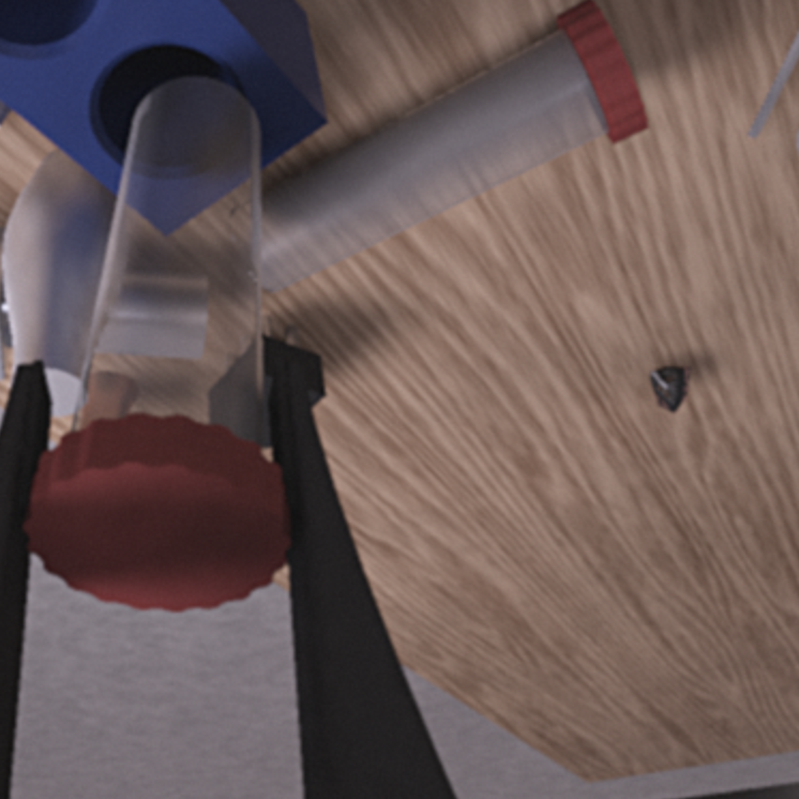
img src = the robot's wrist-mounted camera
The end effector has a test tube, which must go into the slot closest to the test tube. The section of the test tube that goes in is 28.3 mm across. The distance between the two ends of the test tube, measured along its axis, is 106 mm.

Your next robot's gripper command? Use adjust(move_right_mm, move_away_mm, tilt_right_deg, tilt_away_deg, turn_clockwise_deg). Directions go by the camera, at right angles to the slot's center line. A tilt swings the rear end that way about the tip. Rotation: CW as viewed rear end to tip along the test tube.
adjust(-6.0, -4.3, 4, 5, 0)
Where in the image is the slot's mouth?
x=168, y=114
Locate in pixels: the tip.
x=195, y=135
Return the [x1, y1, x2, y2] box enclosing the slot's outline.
[98, 49, 238, 172]
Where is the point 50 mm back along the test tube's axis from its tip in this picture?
x=182, y=278
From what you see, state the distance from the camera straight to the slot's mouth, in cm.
19.1 cm
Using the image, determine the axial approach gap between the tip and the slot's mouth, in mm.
1.6 mm
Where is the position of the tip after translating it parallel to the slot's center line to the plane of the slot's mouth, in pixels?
x=195, y=131
